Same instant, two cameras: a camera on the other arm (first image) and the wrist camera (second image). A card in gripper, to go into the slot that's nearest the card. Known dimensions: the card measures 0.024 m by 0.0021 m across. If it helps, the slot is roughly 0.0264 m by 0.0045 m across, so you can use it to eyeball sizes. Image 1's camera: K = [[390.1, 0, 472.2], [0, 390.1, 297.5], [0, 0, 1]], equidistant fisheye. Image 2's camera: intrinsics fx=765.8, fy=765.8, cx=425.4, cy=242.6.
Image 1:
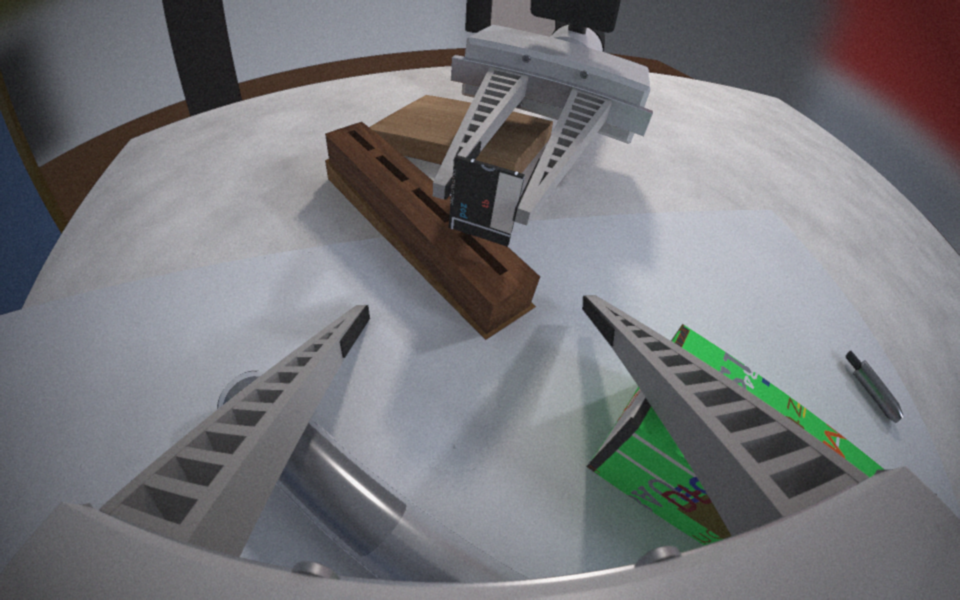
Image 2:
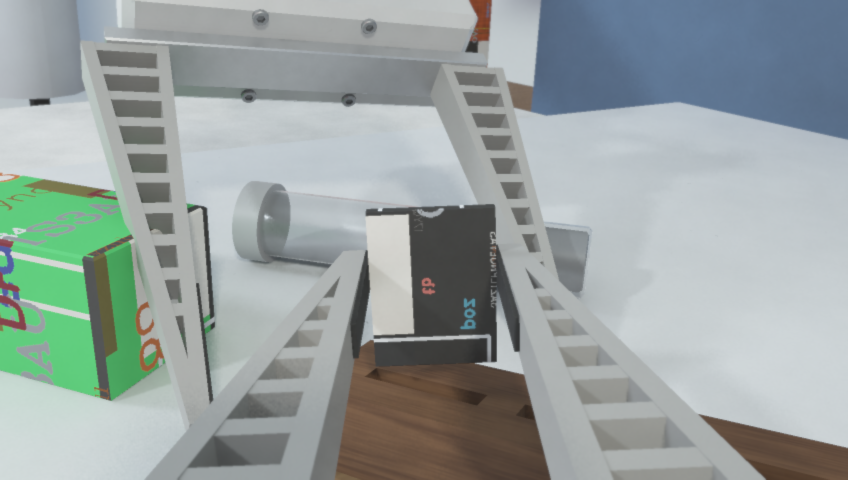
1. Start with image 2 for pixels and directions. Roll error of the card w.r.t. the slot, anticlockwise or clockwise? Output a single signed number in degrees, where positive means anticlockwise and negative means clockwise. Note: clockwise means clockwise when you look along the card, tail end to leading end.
31

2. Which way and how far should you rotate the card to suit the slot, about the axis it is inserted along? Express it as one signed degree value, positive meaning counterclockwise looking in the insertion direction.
-31°

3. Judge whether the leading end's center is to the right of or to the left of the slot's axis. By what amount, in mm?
2.6 mm right

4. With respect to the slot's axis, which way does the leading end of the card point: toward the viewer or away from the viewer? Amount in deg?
1° away

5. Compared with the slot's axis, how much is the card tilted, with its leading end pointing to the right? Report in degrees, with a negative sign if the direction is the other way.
0

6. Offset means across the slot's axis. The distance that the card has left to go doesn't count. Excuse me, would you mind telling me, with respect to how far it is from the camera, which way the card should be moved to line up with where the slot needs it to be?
Farther from the camera
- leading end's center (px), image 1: [478, 235]
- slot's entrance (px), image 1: [481, 251]
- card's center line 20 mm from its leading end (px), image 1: [484, 194]
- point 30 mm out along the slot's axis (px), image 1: [492, 190]
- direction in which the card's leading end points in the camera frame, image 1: [-0.10, 0.61, 0.79]
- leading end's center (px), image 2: [436, 362]
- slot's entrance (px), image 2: [424, 385]
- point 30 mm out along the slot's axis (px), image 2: [417, 245]
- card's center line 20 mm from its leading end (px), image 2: [432, 268]
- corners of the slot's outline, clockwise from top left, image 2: [364, 376], [376, 367], [487, 395], [477, 405]
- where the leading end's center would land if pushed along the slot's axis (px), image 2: [437, 389]
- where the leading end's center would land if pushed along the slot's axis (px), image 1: [476, 246]
